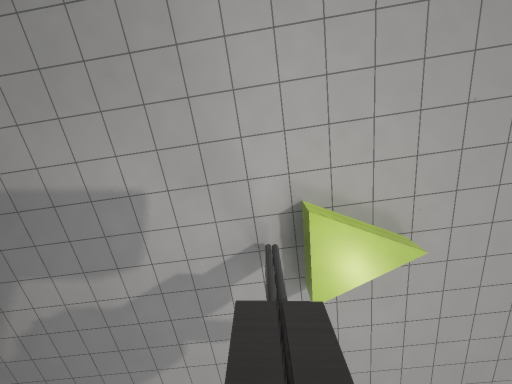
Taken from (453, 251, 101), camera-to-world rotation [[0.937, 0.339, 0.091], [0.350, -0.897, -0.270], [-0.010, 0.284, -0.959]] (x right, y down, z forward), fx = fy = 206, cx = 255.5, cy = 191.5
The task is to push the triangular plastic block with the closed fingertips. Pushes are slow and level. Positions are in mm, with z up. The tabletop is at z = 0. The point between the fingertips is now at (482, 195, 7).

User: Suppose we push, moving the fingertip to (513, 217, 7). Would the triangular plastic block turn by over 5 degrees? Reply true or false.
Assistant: true
